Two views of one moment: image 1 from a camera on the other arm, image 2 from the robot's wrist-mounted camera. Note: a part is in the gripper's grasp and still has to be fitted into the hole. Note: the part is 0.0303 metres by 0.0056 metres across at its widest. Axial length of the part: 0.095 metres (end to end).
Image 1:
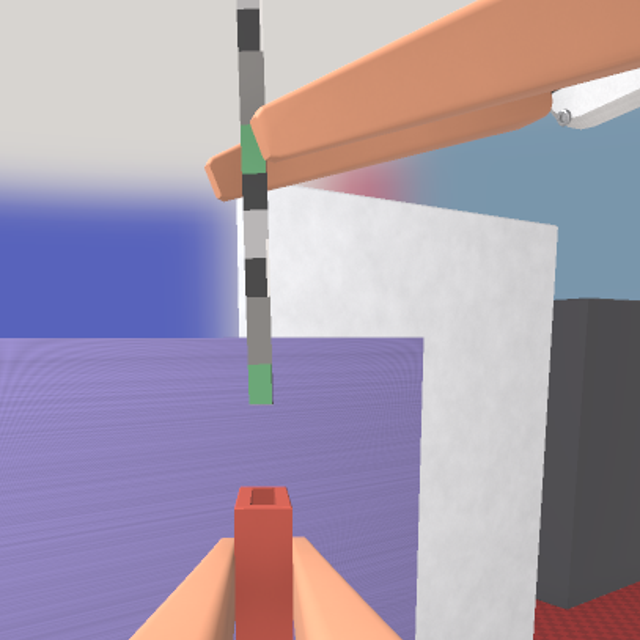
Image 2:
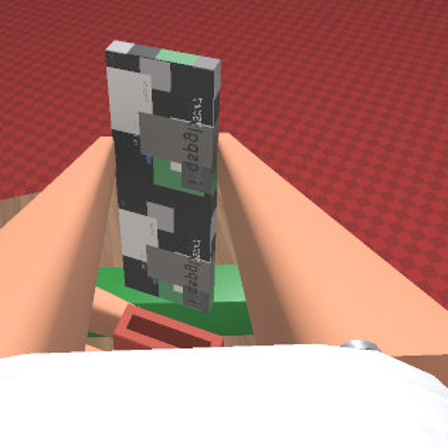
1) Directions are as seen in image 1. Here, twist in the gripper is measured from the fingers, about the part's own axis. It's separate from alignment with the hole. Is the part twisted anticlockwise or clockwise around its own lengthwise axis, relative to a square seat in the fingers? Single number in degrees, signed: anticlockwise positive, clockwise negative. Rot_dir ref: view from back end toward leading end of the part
-23
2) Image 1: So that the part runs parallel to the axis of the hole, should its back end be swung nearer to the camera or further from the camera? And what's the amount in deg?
further, 2°
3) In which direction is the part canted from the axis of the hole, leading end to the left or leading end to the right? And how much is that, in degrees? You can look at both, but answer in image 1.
right, 1°
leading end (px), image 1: x=261, y=402
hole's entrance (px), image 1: x=263, y=495
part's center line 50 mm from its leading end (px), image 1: x=255, y=198
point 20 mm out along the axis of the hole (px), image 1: x=262, y=417
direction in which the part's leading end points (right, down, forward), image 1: [0.03, 0.99, 0.12]
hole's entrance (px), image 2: x=168, y=335
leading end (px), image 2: x=169, y=293
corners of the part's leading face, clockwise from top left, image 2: x=131, y=274, x=214, y=300, x=208, y=314, x=125, y=286
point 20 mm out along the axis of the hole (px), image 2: x=168, y=300
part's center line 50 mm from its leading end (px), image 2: x=165, y=183
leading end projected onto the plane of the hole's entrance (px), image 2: x=168, y=334
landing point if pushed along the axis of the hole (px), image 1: x=262, y=495
